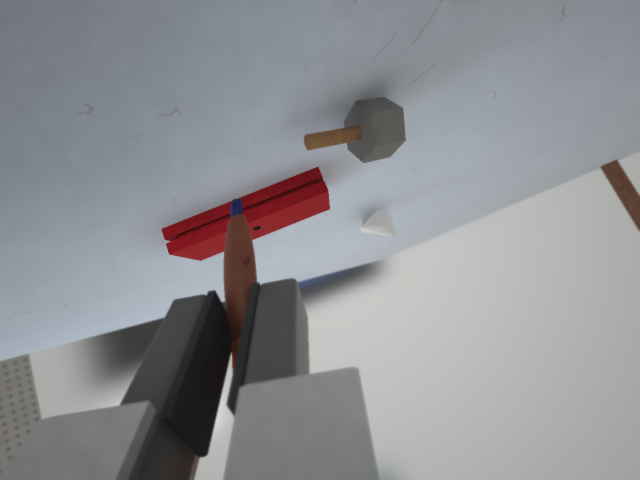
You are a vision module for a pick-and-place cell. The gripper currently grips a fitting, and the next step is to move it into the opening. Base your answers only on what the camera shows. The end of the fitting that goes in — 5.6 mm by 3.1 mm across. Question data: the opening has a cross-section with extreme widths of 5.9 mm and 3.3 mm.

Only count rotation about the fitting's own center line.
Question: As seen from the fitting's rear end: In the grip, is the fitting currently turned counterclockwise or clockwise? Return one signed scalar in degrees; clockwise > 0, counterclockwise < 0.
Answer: 31
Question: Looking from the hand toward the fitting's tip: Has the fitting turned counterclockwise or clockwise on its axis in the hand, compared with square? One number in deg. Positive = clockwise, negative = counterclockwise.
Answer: 31
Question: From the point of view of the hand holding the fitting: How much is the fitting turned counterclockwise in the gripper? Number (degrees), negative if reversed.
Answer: -31
